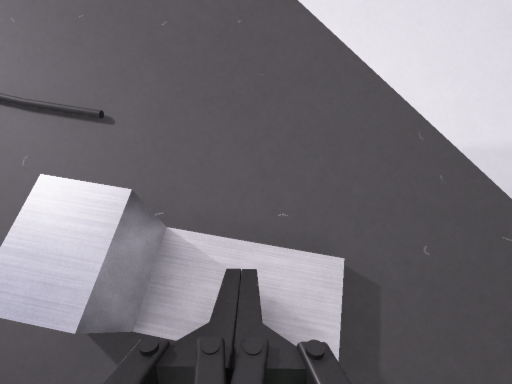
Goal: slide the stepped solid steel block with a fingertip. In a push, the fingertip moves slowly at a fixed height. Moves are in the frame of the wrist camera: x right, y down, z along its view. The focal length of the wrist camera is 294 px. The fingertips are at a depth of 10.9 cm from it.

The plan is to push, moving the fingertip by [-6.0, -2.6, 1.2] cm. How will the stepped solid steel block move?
It slides, and turns counterclockwise by about 5° (seen from above).

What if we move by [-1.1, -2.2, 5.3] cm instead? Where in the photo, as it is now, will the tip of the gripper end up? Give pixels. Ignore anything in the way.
[226, 217]

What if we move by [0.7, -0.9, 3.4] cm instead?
[259, 247]

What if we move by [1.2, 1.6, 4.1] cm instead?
[269, 292]
